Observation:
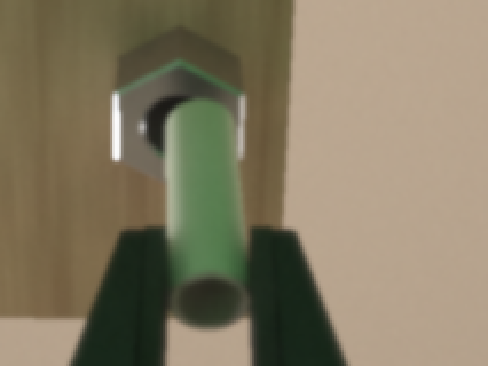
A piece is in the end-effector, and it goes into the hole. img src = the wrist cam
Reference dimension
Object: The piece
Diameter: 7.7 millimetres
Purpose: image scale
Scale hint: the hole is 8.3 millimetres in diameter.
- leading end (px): (200,127)
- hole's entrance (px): (178,128)
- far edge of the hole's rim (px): (179,158)
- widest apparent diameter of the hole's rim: 70 px
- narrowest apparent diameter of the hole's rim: 61 px
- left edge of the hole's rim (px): (143,128)
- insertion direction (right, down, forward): [-0.02, -0.36, 0.93]
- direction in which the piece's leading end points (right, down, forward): [-0.04, -0.49, 0.87]
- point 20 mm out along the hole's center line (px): (177,225)
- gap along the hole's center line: 5.9 mm
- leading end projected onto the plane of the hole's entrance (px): (199,102)
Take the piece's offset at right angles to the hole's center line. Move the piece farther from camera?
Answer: Yes
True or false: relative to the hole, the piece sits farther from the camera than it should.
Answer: False
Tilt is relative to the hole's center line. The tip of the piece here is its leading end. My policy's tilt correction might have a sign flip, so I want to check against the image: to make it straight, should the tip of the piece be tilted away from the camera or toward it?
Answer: The tip should be tilted away from the camera.
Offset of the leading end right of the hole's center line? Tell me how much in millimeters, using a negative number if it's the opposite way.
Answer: +2.5
